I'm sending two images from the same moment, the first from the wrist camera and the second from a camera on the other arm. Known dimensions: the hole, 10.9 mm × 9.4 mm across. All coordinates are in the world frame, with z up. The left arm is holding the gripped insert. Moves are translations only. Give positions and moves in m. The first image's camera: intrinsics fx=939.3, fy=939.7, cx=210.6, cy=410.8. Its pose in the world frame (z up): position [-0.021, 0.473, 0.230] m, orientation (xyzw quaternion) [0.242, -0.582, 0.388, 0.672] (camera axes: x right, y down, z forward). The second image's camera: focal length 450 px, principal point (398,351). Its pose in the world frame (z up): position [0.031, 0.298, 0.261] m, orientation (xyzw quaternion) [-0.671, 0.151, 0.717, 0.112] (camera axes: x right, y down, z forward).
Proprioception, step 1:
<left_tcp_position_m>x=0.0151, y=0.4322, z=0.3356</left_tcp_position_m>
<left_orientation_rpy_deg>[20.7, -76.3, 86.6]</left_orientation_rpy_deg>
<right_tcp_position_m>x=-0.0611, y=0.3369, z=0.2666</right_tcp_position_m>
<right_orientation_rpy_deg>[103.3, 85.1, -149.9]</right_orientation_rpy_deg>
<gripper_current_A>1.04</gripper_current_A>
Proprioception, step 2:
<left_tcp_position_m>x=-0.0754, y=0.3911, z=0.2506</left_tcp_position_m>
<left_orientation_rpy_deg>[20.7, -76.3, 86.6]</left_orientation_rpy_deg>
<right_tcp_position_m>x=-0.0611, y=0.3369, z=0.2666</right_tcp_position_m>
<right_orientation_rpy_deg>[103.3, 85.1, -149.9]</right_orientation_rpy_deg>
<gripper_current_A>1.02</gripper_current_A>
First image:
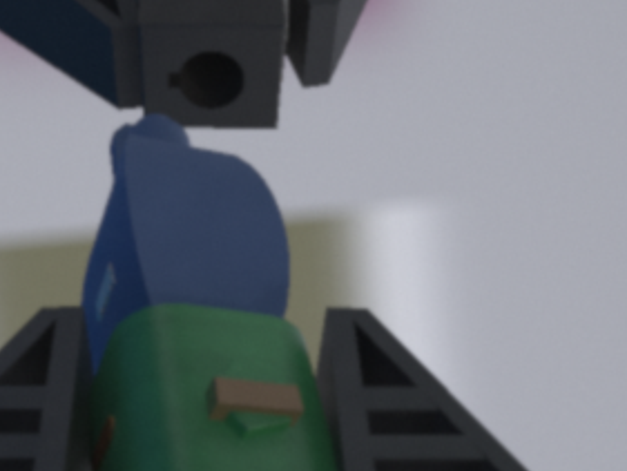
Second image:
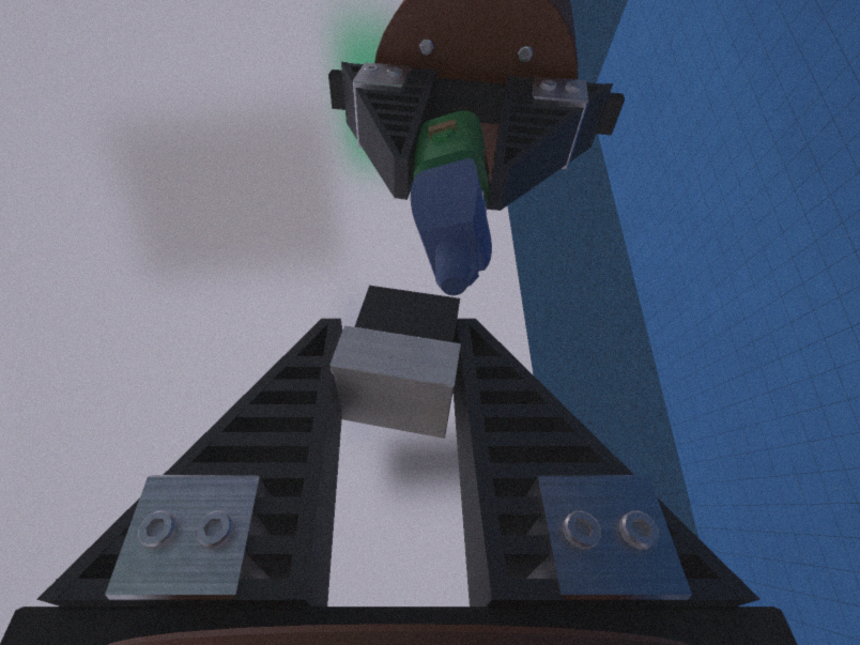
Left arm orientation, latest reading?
[20.7, -76.3, 86.6]
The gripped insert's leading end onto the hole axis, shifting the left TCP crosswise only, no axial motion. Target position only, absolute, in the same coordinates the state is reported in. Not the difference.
x=-0.0753, y=0.3929, z=0.2581
